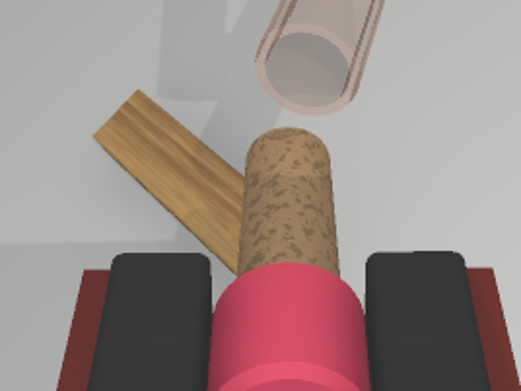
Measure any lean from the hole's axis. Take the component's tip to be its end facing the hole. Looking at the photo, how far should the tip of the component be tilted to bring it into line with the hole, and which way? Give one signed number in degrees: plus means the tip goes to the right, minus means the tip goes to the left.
13°
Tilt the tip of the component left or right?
Right
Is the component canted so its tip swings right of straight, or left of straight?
Left
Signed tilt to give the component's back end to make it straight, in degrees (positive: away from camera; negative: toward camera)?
+4°
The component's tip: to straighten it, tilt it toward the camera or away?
Toward, by 4°.
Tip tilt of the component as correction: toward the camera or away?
As correction, the tip should be tilted 4° toward the camera.
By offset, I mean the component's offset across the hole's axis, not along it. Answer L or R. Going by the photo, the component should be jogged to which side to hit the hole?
L
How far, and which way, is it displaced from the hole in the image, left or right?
1.9 mm right
